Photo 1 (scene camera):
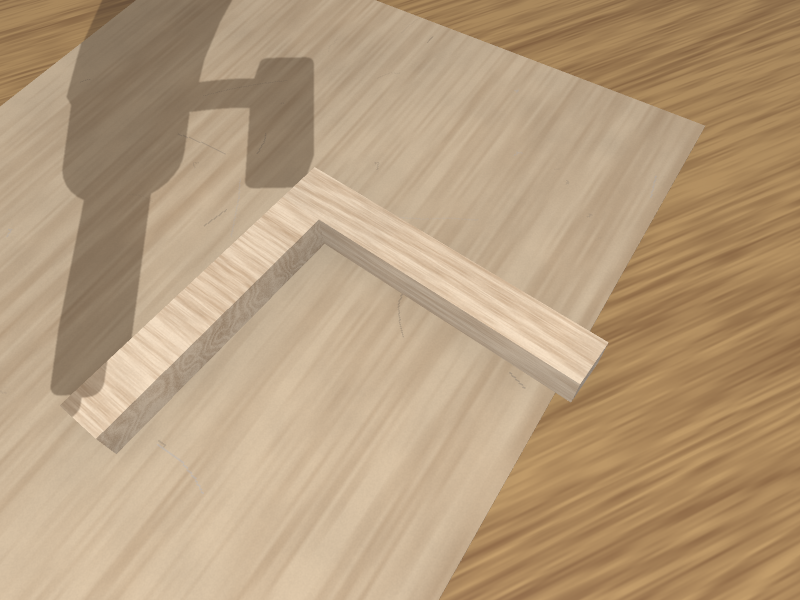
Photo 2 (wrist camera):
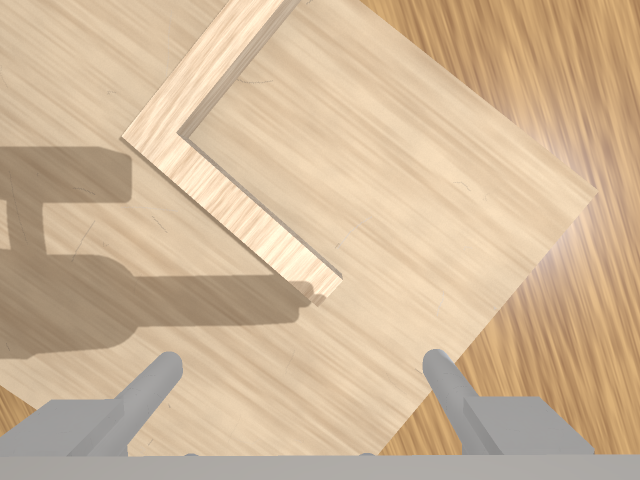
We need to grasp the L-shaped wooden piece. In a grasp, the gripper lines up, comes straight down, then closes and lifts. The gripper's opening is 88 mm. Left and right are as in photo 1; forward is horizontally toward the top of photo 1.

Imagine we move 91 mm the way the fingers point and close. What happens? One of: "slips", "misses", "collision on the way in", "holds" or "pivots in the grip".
slips
